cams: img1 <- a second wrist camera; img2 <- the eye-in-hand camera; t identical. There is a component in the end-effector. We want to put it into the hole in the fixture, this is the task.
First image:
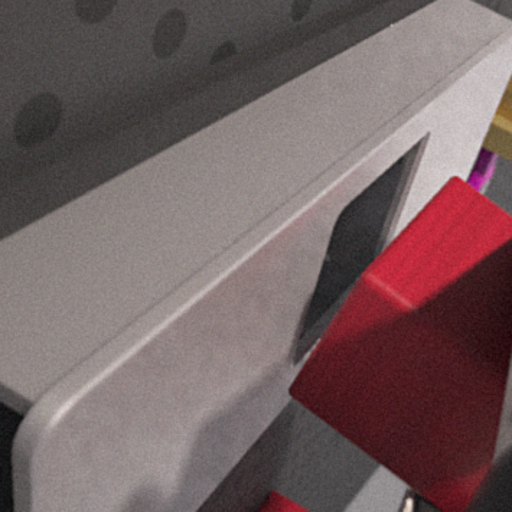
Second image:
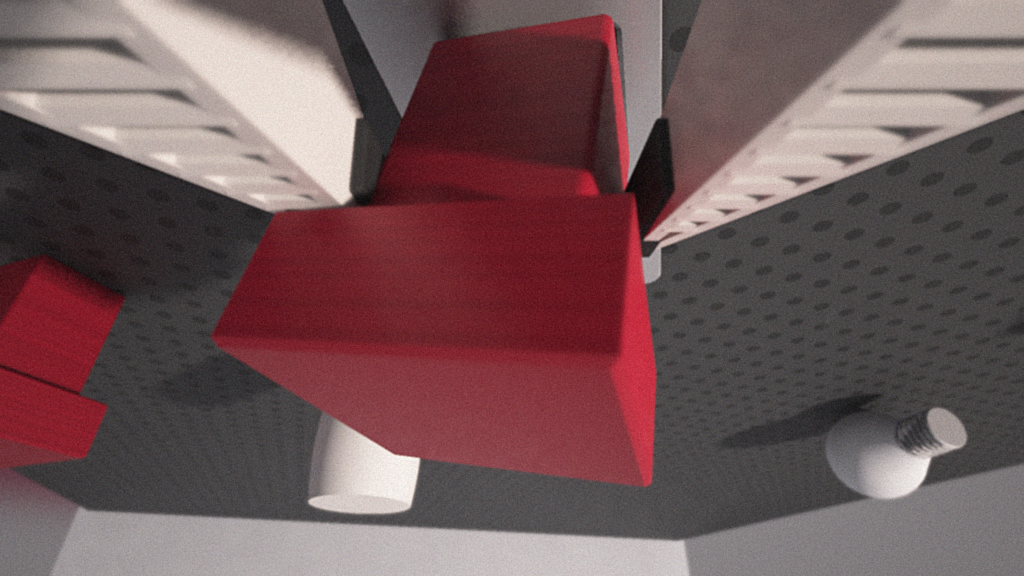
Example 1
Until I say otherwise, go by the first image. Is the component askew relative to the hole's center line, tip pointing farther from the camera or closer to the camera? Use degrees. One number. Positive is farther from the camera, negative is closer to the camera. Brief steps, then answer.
If it were straight, the component would be seen about 79° from end-on
It's seen about 86° from end-on
Its back end leans 86 - 79 = 7° farther from the camera, so its tip points closer to the camera
=> -7

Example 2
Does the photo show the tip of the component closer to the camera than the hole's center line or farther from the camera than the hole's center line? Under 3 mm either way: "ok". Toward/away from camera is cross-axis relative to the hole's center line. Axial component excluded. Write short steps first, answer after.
The first image: tip at x=371, y=281, hole at x=363, y=247
The second image: tip at x=538, y=104, hole at x=542, y=114
Let g be the gap along the axis, d the offset away from the first image's camera, and s the offset downward in the first image
s ≈ 4.8 mm
In the first image it looks 4.4 mm out along the axis: 0.98 g + 0.22 d = 4.4
In the second image it looks -0.9 mm across the axis (right is positive): -0.53 d - 0.85 s = -0.9
Solving: g = 5.8 mm, d = -6.0 mm
=> Closer

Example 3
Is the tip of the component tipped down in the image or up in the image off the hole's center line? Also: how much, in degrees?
Up, 8°

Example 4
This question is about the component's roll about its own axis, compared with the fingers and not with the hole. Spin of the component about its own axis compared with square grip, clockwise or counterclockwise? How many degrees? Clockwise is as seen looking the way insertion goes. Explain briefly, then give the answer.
Across its tip, its midline runs from x=336, y=333 to x=412, y=218
Square in the fingers, that would run from x=324, y=346 to x=422, y=208
So it's rolled about 16° counterclockwise
=> Counterclockwise, 16°

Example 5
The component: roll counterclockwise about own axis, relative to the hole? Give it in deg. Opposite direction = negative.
3
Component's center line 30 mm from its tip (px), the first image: x=500, y=379
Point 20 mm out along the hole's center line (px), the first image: x=452, y=296
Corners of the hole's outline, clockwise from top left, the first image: x=339, y=215, x=430, y=133, x=379, y=269, x=292, y=367
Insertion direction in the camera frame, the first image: [-0.87, -0.48, 0.11]
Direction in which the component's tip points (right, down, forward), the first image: [-0.80, -0.60, 0.00]
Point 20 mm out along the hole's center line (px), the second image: x=545, y=174
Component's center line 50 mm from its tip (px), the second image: x=494, y=295
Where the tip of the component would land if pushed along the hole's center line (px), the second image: x=537, y=88
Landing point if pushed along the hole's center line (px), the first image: x=344, y=266
